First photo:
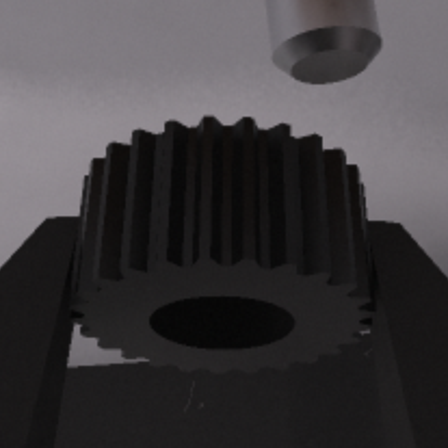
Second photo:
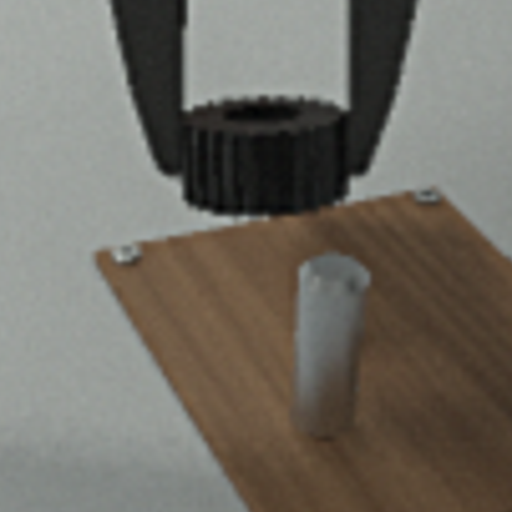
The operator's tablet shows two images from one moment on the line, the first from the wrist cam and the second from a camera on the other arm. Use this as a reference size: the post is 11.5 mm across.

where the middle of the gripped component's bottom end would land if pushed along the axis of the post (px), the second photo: (261, 261)
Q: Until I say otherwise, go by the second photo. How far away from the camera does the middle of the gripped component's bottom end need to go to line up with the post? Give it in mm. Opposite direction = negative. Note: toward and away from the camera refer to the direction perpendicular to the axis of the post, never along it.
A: 0
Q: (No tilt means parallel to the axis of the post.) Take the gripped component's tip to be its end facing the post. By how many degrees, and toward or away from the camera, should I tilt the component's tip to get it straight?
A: 14 degrees, away from the camera.
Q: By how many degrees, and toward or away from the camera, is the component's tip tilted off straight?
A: 14 degrees, toward the camera.
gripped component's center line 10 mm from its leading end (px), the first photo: (222, 292)
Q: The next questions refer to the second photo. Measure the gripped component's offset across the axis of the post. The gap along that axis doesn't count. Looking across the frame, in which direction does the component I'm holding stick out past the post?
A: To the left.
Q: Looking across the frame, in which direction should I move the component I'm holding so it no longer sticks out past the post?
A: To the right.
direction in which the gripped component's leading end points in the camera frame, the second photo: [0.03, 0.97, 0.25]
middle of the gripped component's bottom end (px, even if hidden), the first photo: (223, 197)
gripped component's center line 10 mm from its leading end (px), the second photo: (263, 133)
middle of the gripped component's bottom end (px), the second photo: (265, 194)
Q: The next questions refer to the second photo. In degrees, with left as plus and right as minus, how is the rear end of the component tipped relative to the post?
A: +5°
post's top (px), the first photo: (329, 67)
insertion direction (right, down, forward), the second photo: [-0.05, 0.88, 0.48]
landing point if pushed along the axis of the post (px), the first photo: (212, 76)
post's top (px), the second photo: (335, 267)
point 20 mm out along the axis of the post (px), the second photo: (343, 160)
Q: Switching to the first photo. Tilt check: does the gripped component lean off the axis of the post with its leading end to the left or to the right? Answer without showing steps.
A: right
